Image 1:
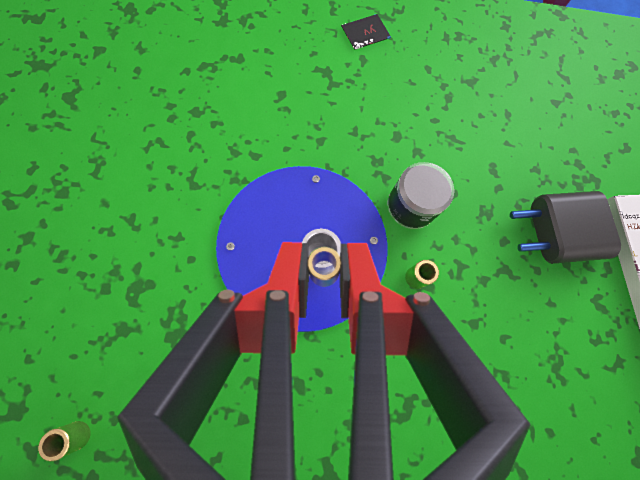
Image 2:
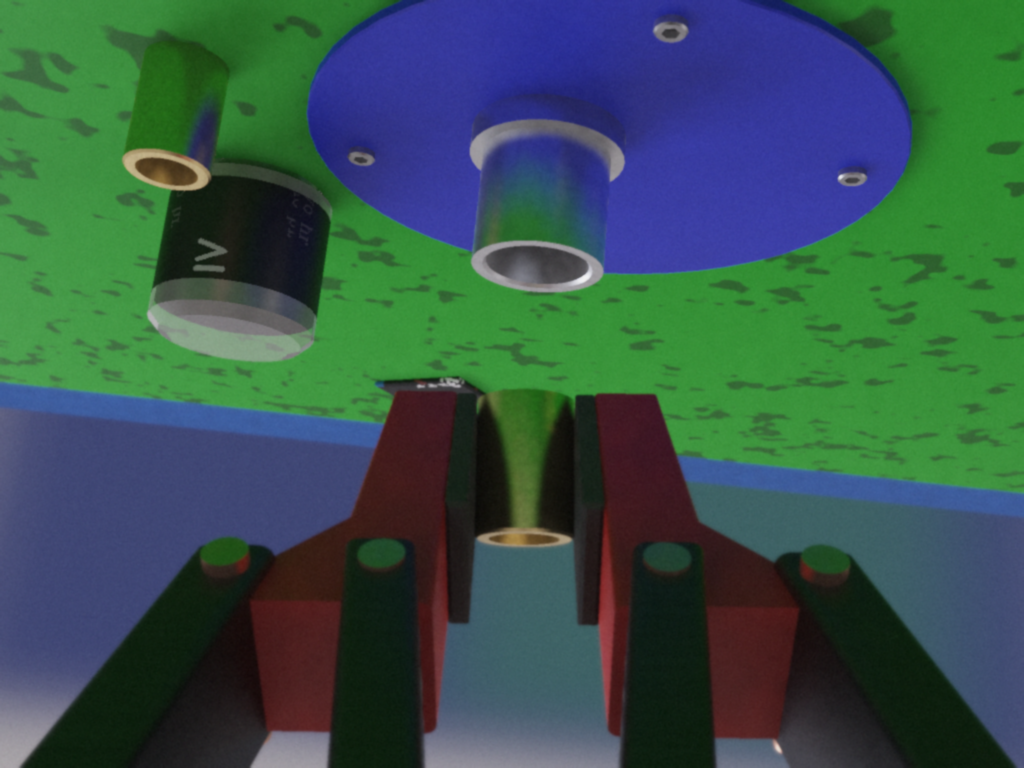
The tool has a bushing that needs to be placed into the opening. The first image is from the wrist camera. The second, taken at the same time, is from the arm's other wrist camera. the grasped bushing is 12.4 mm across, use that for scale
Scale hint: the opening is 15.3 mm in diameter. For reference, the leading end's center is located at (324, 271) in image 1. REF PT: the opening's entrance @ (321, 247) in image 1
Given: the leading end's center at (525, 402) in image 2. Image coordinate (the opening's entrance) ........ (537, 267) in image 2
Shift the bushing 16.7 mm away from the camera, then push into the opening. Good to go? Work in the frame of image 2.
Not yet. Swing the bushing's tail end 4 degrees left, pivoting on its leading end. Then make that move, and push it straight in.
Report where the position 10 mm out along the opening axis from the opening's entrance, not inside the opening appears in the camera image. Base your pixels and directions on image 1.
(323, 242)
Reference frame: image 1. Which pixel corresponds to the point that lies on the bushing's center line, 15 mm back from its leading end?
(324, 264)
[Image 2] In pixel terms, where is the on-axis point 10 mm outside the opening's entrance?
(531, 331)
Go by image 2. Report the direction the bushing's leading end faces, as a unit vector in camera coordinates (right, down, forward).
[0.01, -0.96, 0.29]
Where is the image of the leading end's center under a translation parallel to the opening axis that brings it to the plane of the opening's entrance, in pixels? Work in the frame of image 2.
(541, 220)
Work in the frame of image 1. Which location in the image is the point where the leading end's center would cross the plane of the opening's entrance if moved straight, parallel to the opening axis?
(320, 281)
